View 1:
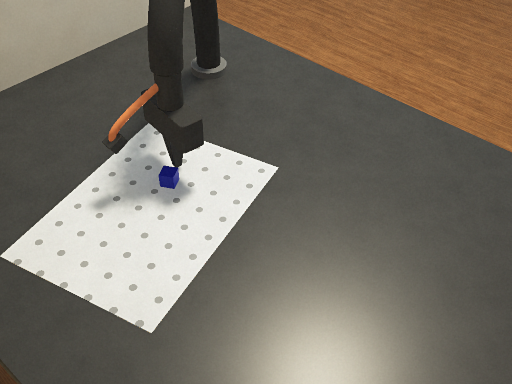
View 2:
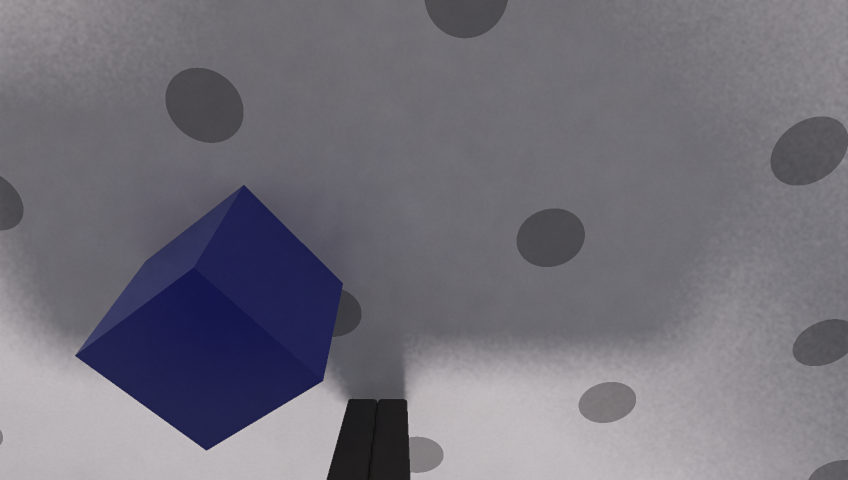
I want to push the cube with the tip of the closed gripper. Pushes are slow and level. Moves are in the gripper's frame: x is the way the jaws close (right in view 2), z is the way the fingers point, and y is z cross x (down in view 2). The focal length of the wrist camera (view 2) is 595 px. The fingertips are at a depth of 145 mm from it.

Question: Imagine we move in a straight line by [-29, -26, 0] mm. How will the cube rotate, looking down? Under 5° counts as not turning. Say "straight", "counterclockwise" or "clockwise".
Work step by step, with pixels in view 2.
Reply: The push goes from [378, 416] to [243, 330].
In view 2, it goes mostly left.
The center of mass is at [225, 315]. Projected to the push's height, it's at [237, 289].
The push's line passes below the center of mass.
Pushing left, below the center of mass, turns it clockwise.
Answer: clockwise
